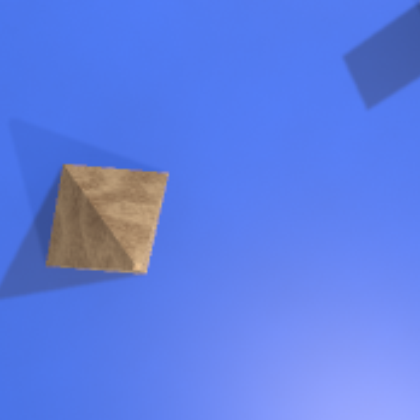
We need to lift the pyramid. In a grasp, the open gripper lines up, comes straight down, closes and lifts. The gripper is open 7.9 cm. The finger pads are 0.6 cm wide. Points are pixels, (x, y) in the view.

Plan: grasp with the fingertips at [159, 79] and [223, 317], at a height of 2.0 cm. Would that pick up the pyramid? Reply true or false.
false
